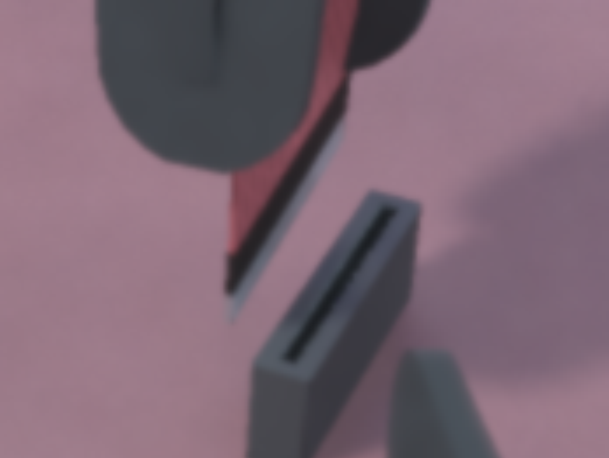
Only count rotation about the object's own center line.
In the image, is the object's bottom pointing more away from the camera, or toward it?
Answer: away
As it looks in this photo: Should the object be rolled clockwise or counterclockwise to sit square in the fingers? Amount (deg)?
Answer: clockwise, 2°
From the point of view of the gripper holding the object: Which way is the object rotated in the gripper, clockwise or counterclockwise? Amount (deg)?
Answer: counterclockwise, 2°
